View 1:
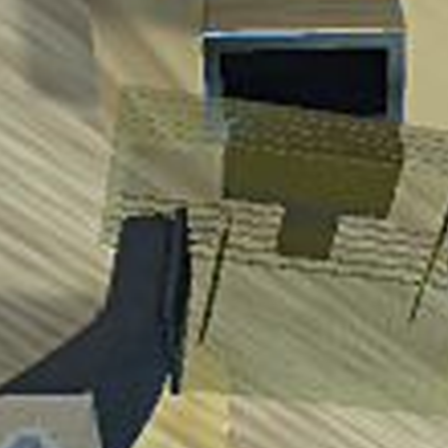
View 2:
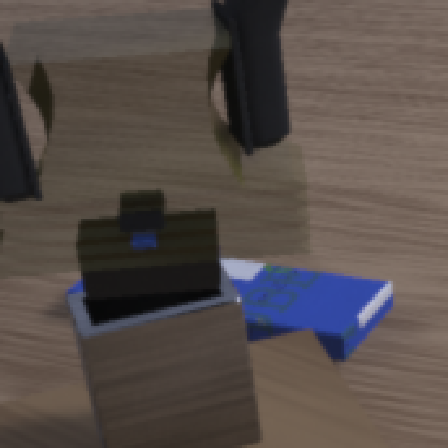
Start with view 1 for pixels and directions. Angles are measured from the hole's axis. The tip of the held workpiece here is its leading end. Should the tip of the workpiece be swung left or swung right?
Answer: It should be swung right.
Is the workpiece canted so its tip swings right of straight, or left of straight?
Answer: Left
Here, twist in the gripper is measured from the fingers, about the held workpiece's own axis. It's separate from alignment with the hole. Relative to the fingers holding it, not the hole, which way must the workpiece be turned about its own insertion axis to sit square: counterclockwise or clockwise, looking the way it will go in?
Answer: Counterclockwise
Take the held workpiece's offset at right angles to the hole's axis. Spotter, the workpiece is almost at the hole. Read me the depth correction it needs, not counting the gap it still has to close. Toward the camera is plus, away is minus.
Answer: +6.2 mm
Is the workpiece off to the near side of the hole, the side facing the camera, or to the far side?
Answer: far
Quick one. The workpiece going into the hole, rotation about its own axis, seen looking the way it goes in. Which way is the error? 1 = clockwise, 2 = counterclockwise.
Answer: 1
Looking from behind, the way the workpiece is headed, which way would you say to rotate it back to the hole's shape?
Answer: Counterclockwise.
